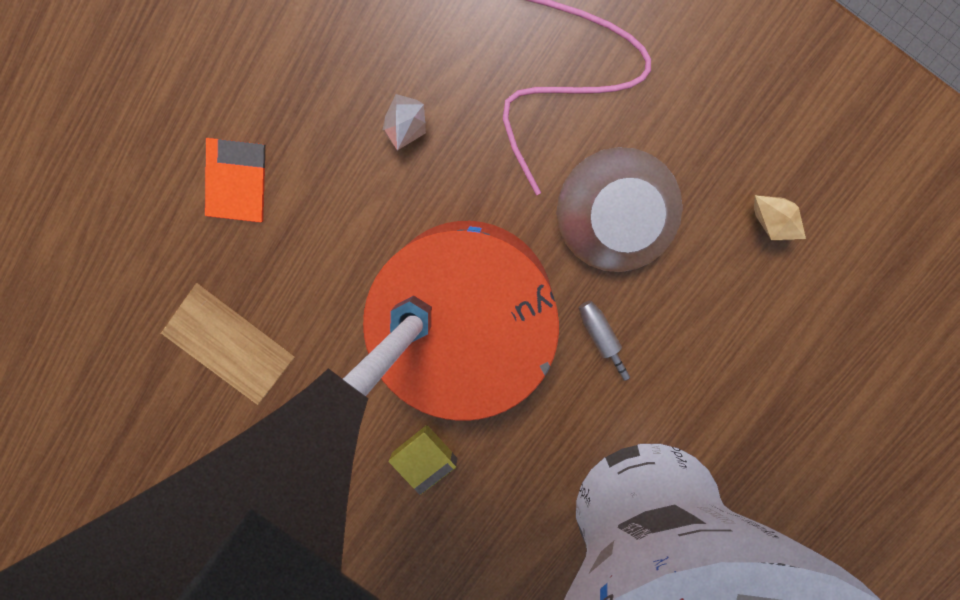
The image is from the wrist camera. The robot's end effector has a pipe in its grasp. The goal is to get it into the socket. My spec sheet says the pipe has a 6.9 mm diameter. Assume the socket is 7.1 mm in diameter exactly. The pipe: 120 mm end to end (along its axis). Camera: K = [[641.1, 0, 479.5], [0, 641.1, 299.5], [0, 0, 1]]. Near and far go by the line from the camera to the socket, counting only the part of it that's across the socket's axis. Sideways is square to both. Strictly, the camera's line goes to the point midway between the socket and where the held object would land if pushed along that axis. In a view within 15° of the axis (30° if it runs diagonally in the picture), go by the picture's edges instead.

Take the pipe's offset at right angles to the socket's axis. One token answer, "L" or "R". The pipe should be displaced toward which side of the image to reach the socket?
L
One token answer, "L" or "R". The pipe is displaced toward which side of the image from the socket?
R
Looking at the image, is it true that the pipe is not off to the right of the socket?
No
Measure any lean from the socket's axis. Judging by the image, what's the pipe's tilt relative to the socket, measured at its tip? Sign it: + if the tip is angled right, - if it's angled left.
4°
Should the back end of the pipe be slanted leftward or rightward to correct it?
It should be slanted rightward.
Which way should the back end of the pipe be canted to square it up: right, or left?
It should be canted right.
